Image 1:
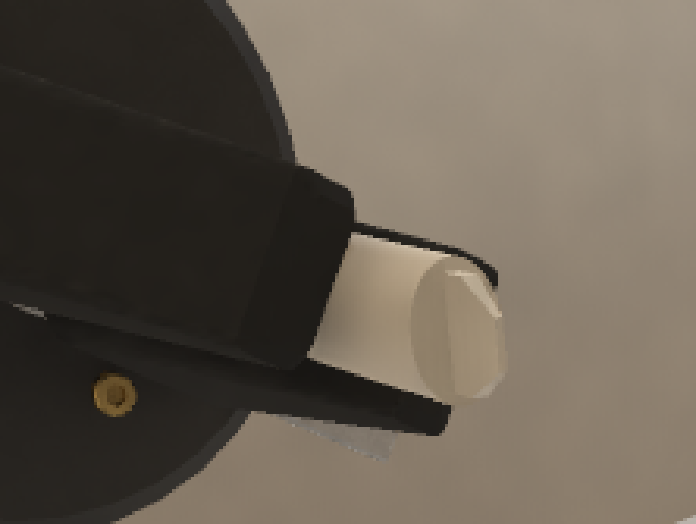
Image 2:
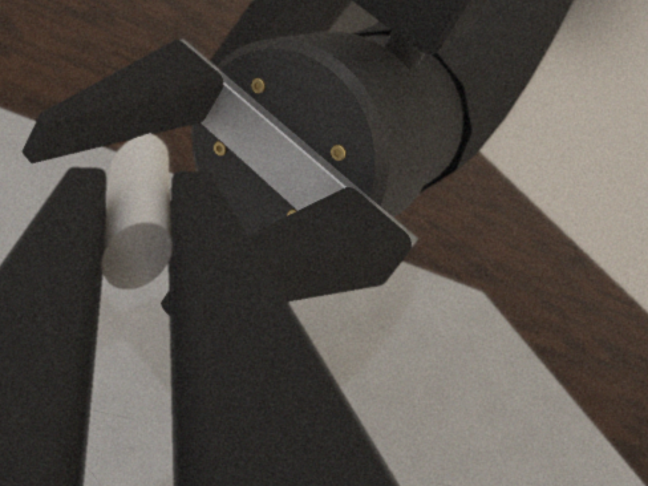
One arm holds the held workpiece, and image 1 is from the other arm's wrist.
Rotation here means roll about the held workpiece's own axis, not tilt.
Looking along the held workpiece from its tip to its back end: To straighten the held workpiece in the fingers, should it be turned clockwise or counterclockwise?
clockwise
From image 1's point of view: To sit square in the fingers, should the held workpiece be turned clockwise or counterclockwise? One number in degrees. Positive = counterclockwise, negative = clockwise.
-30
